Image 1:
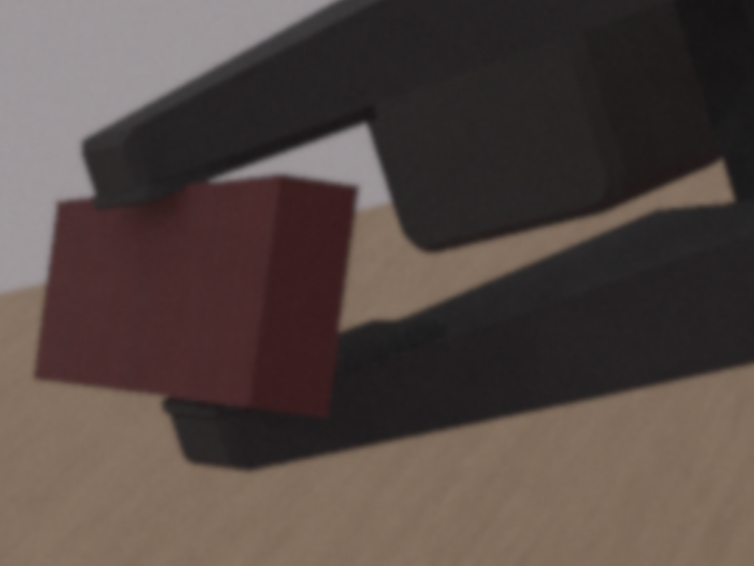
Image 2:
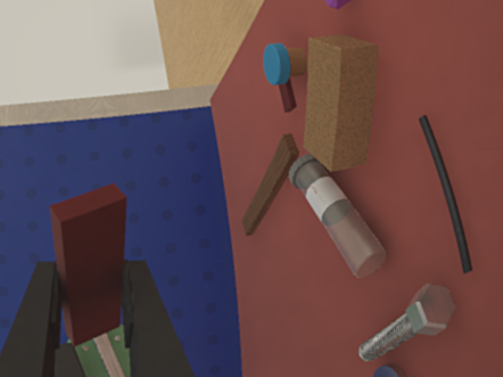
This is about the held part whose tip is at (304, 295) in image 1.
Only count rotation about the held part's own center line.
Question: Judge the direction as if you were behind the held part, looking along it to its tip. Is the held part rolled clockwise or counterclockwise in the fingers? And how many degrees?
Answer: Counterclockwise, 27°
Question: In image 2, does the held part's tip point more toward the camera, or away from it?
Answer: Away
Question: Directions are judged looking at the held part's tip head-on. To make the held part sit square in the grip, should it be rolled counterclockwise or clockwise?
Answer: Counterclockwise
